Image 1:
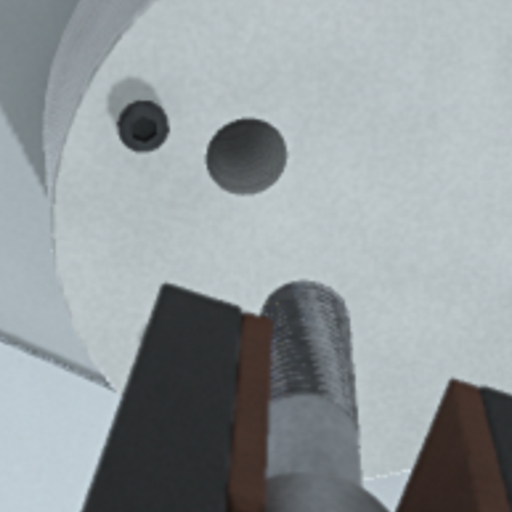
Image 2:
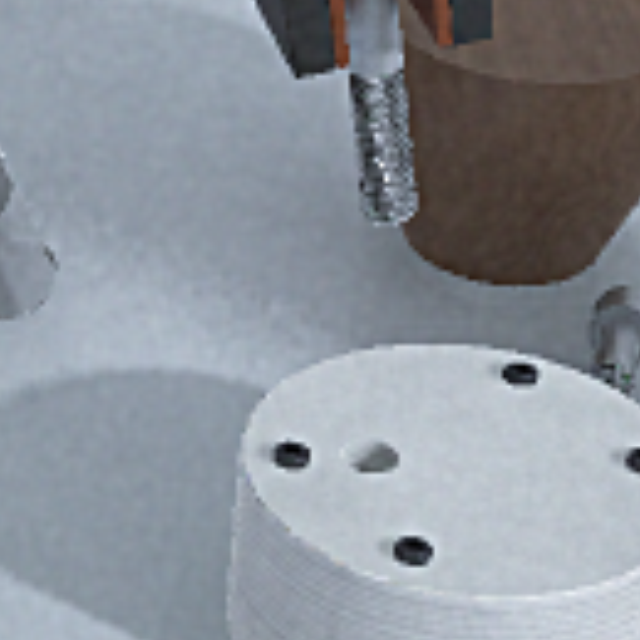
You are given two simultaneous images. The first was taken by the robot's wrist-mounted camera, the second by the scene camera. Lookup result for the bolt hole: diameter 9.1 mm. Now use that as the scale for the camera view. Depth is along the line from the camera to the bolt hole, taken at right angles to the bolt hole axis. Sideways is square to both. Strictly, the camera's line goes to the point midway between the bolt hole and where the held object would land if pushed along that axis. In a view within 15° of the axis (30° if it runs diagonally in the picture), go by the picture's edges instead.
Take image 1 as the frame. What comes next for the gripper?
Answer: Tilt the grasped fastener's rear end 8° to the right and 7° further from the camera, pivoting on its leading end. Shift the grasped fastener 0.9 mm to the right and 0.8 mm further from the camera. Then slide it straight in.

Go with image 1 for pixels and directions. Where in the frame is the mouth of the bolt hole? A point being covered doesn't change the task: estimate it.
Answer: [246, 157]

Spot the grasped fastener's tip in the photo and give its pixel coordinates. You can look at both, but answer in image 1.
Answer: [303, 321]

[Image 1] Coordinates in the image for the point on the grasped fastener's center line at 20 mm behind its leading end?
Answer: [304, 421]

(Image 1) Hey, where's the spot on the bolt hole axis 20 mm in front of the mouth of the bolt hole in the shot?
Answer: [275, 225]

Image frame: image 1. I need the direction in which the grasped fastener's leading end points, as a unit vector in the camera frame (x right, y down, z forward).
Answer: [0.07, -0.32, 0.94]

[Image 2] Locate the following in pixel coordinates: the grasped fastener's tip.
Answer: [389, 211]

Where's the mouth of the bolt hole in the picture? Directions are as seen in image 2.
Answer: [370, 456]

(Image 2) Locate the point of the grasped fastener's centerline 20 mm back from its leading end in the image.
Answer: [377, 88]

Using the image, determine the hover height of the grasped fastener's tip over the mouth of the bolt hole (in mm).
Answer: 42.4 mm

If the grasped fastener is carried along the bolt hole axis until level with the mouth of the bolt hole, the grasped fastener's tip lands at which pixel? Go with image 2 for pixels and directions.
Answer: [362, 456]

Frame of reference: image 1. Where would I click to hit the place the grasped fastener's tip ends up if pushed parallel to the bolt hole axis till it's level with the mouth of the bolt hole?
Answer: [236, 154]
